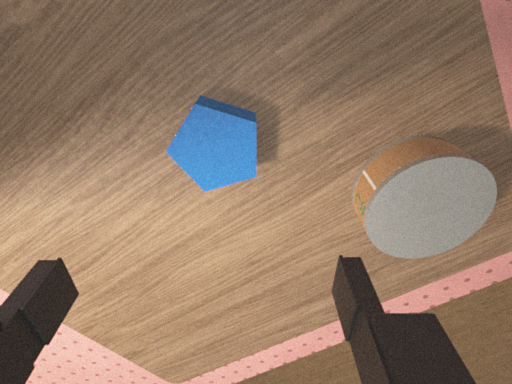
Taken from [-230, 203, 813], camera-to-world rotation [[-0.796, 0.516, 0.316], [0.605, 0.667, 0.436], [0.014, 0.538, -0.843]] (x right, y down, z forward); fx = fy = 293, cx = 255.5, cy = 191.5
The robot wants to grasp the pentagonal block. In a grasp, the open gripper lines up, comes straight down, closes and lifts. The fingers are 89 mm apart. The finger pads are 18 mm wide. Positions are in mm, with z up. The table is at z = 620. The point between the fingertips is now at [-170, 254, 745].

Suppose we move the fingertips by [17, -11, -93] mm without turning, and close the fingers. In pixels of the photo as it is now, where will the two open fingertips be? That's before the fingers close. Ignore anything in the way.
[118, 159] and [264, 158]

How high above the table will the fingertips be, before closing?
32 mm

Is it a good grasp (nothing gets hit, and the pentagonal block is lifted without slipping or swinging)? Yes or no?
No

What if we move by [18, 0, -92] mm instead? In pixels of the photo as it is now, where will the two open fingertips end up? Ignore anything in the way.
[130, 172] and [273, 172]

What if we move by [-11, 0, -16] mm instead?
[110, 230] and [349, 228]
